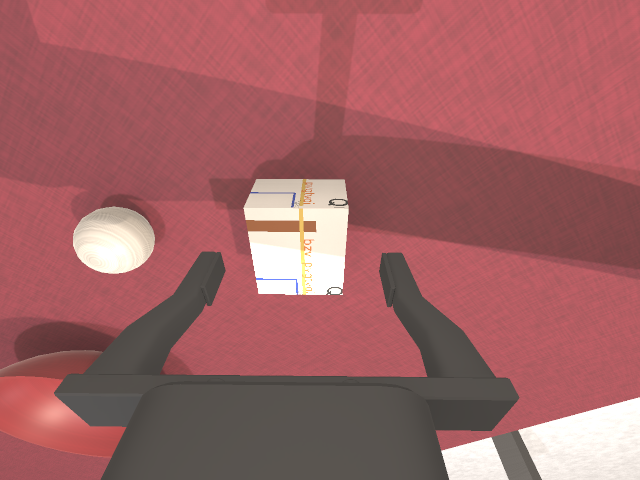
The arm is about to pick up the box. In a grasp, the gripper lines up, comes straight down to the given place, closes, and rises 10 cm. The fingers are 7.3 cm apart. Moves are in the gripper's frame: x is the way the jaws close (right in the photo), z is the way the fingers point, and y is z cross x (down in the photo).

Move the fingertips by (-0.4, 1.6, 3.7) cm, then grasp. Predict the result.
It's held firmly, and lifts cleanly.

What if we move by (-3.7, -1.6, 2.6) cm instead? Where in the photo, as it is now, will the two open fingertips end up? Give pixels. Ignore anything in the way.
(159, 203) and (303, 204)

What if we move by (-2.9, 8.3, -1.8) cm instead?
(195, 388) and (318, 390)

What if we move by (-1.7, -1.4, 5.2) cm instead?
(215, 184) and (340, 184)

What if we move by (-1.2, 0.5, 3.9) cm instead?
(223, 224) and (347, 225)

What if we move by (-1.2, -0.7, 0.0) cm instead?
(194, 248) and (356, 249)

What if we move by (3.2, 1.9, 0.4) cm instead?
(295, 283) and (437, 284)

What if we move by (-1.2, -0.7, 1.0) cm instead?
(202, 235) and (354, 236)

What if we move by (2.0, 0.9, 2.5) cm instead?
(275, 245) and (407, 246)
